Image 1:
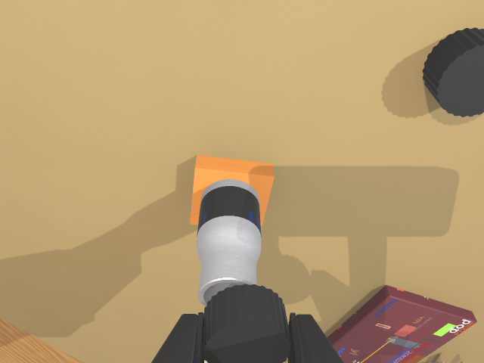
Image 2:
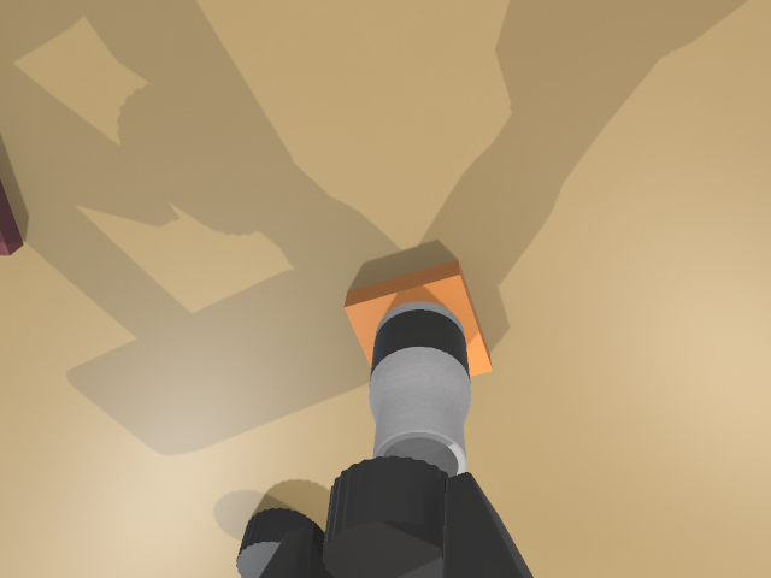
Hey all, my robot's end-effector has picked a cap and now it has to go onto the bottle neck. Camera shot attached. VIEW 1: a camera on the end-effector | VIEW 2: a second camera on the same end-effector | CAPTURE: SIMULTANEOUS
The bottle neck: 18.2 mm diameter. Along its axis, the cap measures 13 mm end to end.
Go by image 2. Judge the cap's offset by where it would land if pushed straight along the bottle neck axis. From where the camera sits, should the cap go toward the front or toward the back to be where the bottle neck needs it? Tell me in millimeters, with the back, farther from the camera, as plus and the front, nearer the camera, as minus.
-2.5 mm
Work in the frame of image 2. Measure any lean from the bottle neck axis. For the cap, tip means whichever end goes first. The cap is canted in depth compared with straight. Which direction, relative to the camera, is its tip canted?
Toward the camera
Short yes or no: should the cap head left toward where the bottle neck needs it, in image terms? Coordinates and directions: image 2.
No
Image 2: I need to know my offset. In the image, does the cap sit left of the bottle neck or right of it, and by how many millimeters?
Left of it, 4.5 mm
